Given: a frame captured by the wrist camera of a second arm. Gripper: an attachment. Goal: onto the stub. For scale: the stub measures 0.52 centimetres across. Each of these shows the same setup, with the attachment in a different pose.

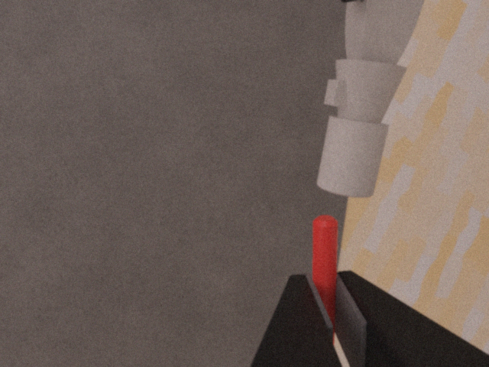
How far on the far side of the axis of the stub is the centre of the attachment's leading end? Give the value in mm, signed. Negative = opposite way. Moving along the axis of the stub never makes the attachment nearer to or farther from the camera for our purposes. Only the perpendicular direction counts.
2.3
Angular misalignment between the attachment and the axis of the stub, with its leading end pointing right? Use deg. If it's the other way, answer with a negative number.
-9
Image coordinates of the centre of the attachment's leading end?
(344, 189)
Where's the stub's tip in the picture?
(325, 218)
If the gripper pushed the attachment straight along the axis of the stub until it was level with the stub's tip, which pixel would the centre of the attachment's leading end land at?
(343, 214)
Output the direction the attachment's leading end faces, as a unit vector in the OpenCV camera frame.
[-0.13, 0.96, 0.25]

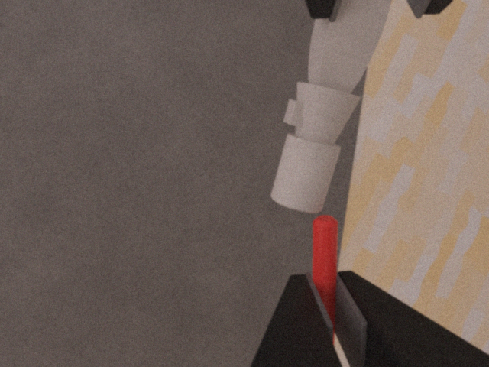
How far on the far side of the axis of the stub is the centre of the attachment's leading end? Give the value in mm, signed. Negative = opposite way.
3.9
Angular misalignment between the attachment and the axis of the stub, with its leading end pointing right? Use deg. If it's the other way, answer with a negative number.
-16
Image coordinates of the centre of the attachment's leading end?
(295, 203)
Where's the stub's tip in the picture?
(325, 218)
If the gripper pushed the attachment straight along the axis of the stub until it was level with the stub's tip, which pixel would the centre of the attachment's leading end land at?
(295, 210)
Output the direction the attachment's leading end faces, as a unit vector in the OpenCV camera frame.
[-0.24, 0.94, 0.24]

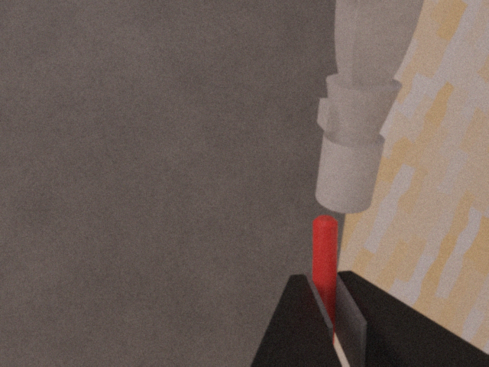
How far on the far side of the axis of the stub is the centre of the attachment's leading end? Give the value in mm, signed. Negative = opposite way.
3.4
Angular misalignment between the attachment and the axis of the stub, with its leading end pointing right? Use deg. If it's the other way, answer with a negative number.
-7
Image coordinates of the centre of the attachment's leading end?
(342, 199)
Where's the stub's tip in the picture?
(325, 218)
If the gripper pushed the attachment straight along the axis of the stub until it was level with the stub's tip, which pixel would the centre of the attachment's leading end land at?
(342, 212)
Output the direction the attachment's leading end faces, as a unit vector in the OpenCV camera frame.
[-0.02, 0.87, 0.49]

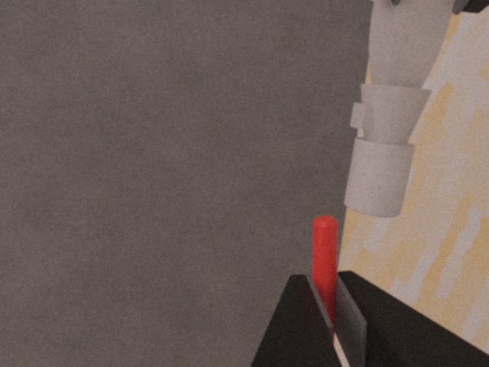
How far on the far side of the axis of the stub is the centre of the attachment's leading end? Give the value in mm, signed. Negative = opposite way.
4.3
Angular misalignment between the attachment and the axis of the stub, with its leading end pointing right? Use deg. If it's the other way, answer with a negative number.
-7
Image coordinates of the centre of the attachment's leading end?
(371, 208)
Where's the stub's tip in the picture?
(325, 218)
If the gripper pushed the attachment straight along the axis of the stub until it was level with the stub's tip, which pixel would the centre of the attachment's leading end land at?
(371, 212)
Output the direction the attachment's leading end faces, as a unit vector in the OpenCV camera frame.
[-0.10, 0.96, 0.25]

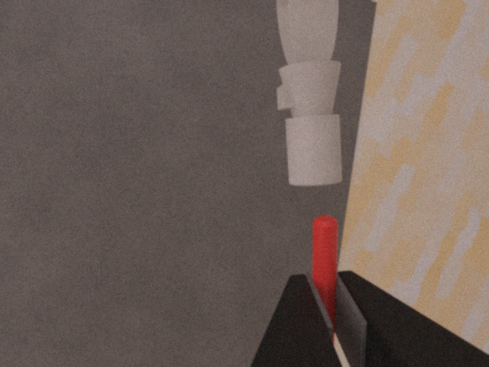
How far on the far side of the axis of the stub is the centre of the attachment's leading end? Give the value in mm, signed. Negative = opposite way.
6.5
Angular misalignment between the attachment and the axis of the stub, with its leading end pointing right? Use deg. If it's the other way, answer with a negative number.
3
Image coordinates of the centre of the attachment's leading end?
(315, 182)
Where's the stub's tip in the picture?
(325, 218)
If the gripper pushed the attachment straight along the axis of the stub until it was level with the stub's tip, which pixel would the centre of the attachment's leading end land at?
(315, 206)
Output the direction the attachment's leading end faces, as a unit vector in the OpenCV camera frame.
[0.07, 0.99, 0.11]
